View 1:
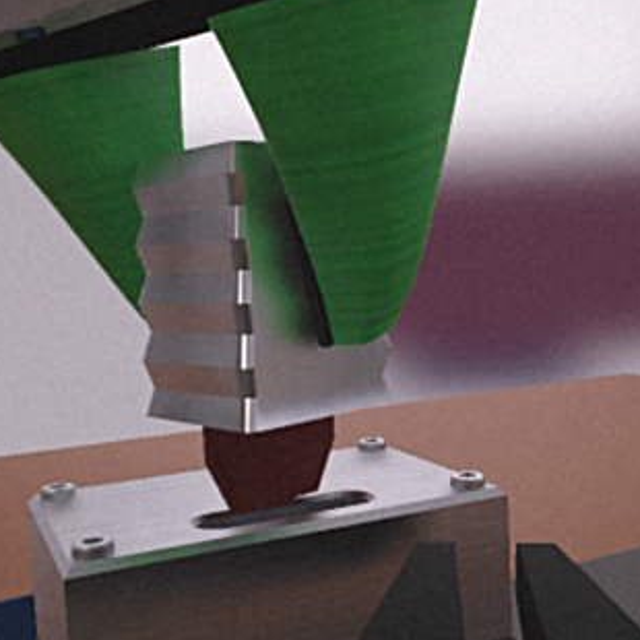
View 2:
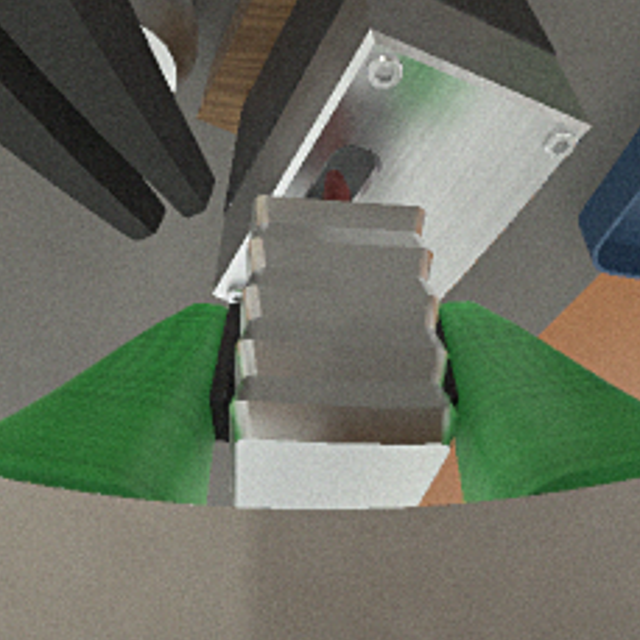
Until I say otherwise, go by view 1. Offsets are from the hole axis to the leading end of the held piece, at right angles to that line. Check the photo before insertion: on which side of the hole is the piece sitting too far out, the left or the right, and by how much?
The left, 1.7 mm
